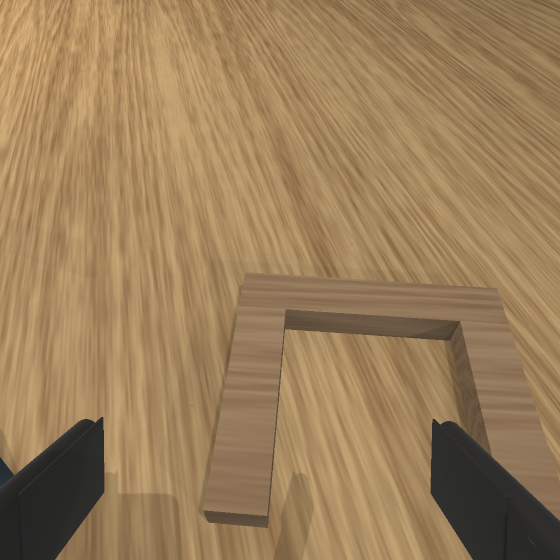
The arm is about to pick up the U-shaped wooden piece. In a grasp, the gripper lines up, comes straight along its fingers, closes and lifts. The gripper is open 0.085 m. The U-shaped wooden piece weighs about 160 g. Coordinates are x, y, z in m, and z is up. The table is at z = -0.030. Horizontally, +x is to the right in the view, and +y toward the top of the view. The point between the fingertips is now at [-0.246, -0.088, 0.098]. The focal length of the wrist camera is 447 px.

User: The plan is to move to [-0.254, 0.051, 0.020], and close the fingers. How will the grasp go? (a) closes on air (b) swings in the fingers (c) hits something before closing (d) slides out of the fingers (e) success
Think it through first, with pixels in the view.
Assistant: Open fingertips: [188, 269] and [330, 270]
Their height above the table: 0.050 m
Way in: clear.
Between the pads: nothing. They close 0.030 m short of it.
Answer: a

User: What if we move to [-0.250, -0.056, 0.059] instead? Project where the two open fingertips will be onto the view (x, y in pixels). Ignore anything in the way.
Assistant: [146, 405] and [373, 406]

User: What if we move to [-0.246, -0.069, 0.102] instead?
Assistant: [118, 381] and [419, 383]

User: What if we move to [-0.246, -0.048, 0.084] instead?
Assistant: [147, 352] and [393, 353]

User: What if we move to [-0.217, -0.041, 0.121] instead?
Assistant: [225, 262] and [514, 264]

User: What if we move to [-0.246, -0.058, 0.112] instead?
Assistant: [118, 327] and [420, 329]

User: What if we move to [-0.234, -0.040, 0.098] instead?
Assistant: [177, 307] and [433, 308]
